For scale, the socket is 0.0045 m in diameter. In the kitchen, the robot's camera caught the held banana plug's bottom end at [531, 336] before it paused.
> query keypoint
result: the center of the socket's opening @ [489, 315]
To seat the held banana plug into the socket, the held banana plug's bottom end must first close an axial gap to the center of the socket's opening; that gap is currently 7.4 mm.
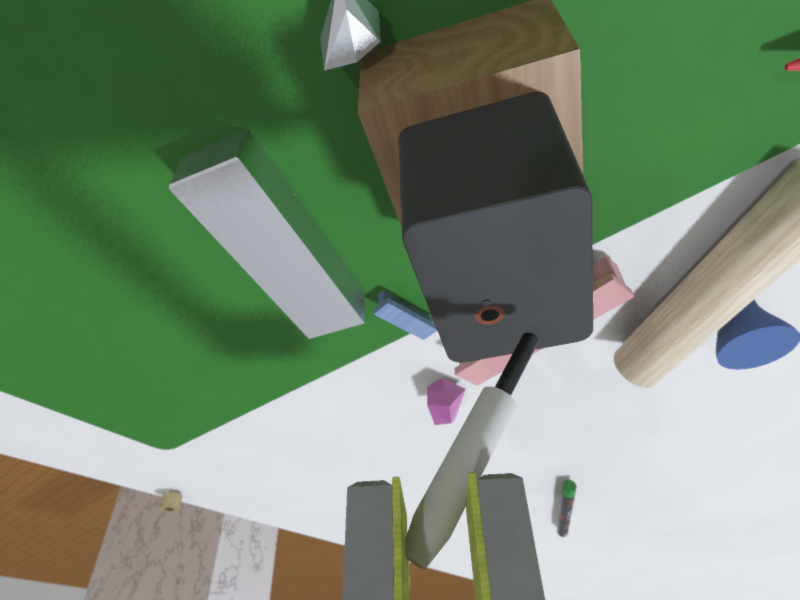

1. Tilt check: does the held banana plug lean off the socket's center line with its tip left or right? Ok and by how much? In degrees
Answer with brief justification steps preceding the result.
Tip at [531, 336]
50 mm back along its center line: [426, 535]
If it were straight, that would be at [588, 573]
The difference has a component of 152.8 px left
At about 5.67 px/mm, that's 152.8 / 5.67 = 26.9 mm
Its tail end leans asin(26.9 / 50) = 33° that way, so its tip points right
So: 33° right
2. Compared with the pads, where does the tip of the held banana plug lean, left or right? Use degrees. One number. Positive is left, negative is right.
-33
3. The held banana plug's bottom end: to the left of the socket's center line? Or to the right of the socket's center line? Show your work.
Tip at [531, 336], socket at [489, 315]
Gap along the axis ≈ 7.4 mm
Pushed straight in, it lands at [525, 312]
Its miss has a component of 35.9 px right
Scale that way ≈ 4.2 px/mm
Offset = 35.9 / 4.2 = 8.5 mm
So: Right
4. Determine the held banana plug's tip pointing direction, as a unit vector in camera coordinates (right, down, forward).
[0.51, -0.70, 0.49]
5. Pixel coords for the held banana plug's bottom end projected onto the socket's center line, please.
[494, 339]
